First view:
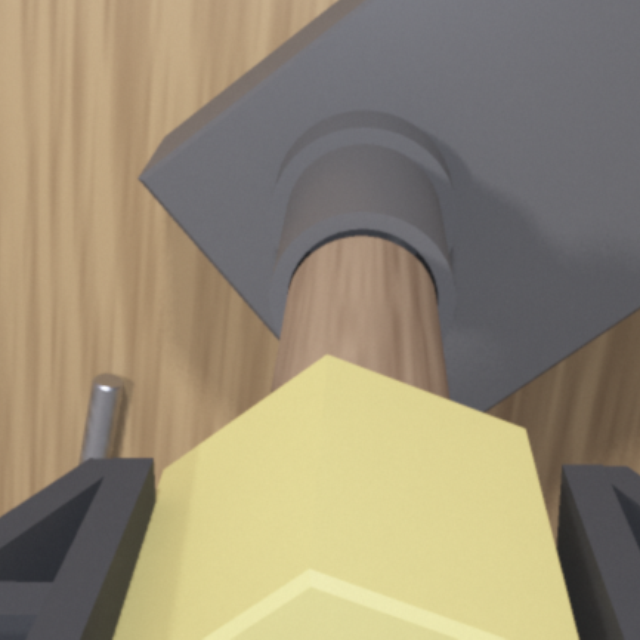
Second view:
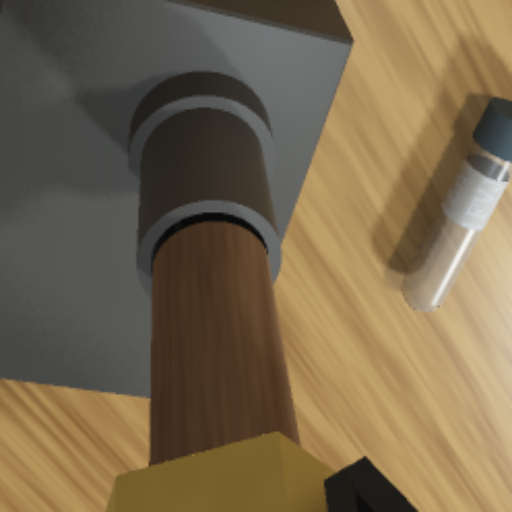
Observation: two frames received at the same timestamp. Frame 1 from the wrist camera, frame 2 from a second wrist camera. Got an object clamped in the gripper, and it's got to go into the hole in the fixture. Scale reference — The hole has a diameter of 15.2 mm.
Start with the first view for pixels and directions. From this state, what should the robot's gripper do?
It's lined up and straight, so push it straight in.
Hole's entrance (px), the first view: (362, 300)
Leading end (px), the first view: (361, 306)
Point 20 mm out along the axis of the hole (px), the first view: (361, 394)
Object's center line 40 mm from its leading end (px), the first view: (356, 550)
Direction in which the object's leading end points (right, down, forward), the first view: [0.02, -0.31, 0.95]
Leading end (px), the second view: (211, 270)
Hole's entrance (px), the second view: (209, 261)
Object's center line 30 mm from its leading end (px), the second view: (226, 465)
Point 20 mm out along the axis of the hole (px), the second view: (218, 376)
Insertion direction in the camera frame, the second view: [-0.13, -0.39, 0.91]
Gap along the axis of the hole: 2 mm
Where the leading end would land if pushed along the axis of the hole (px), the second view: (210, 261)
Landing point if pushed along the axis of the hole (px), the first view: (361, 299)
